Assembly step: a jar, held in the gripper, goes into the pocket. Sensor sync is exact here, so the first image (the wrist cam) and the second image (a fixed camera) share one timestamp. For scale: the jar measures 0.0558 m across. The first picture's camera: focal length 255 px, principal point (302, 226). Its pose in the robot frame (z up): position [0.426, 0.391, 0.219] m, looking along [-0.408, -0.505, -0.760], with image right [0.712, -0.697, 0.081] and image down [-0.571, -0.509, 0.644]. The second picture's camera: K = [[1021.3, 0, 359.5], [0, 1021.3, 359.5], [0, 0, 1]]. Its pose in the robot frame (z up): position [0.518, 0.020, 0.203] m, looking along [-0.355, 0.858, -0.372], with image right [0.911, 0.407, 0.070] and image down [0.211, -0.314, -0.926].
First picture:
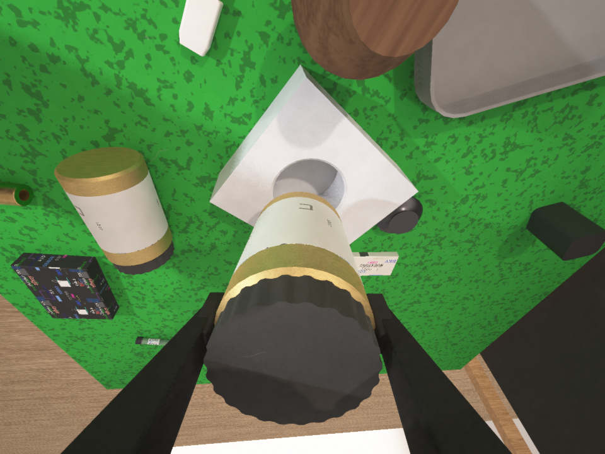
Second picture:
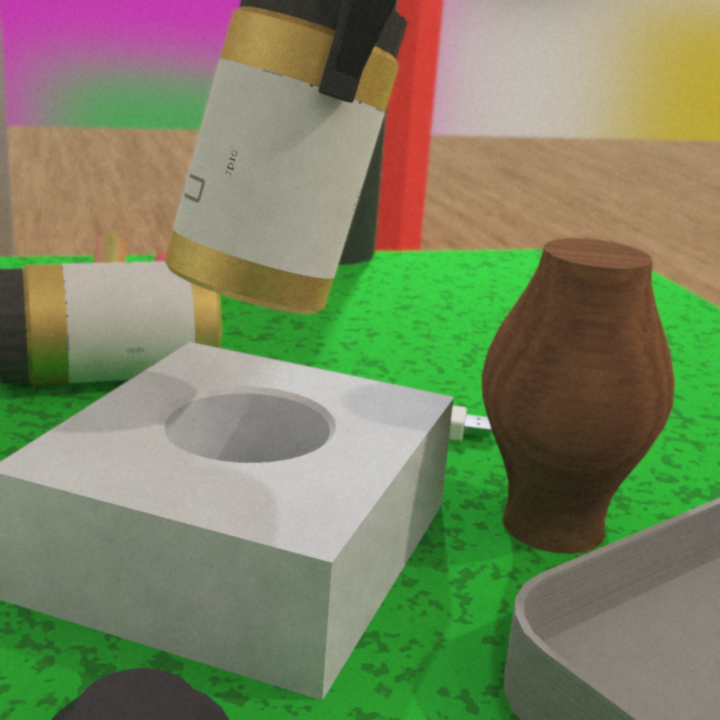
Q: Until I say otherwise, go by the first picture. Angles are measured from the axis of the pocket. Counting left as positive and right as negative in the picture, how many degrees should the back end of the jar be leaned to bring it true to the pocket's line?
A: -3°
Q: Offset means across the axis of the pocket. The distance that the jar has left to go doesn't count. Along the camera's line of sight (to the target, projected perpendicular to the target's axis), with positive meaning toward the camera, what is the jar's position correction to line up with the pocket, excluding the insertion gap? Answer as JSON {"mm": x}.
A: {"mm": -2}
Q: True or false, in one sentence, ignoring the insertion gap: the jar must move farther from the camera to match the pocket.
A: True, it must move farther from the camera.
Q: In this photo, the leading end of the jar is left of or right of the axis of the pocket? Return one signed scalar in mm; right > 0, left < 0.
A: -11
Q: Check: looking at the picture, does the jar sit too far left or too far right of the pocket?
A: Too far left
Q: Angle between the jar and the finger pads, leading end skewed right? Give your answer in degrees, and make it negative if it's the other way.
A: 0
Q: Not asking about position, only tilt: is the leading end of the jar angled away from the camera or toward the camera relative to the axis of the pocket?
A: away
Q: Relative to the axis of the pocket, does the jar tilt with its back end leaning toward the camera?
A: yes
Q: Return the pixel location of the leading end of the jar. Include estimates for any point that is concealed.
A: (299, 232)
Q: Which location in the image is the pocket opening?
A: (309, 194)
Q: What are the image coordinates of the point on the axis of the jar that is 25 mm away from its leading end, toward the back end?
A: (298, 251)
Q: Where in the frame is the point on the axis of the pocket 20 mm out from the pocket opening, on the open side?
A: (311, 209)
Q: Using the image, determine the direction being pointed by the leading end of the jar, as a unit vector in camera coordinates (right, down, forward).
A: [0.01, -0.40, 0.91]
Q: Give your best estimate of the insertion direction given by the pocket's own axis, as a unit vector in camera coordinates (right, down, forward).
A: [-0.08, -0.64, 0.76]
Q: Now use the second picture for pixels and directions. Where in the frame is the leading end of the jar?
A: (243, 288)
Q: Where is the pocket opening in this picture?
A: (248, 421)
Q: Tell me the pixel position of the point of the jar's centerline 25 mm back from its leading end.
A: (264, 217)
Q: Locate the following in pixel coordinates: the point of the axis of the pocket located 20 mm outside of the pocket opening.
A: (249, 368)
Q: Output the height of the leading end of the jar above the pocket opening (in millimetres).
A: 44 mm
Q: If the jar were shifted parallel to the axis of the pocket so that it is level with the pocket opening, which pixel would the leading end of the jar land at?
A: (240, 408)
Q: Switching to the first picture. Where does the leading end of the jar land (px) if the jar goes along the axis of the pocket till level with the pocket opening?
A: (295, 194)
